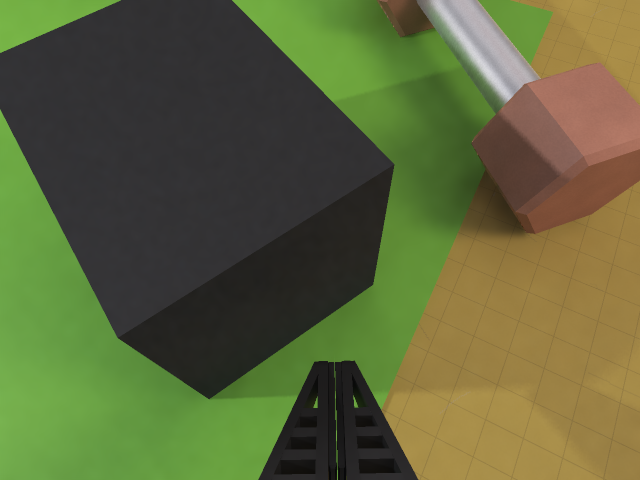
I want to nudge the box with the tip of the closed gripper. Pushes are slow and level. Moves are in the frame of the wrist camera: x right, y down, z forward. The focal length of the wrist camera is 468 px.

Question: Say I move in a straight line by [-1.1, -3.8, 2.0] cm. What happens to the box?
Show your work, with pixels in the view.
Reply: The push goes from [334, 368] to [301, 244].
In the view, it goes mostly up.
The center of mass is at [204, 190]. Projected to the push's height, it's at [200, 181].
The push's line passes right of the center of mass.
Pushing up, right of the center of mass, turns it counterclockwise.
Answer: It slides, and turns counterclockwise by about 5° (seen from above).

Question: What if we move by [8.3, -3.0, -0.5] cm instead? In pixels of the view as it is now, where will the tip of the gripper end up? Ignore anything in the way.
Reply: [614, 272]
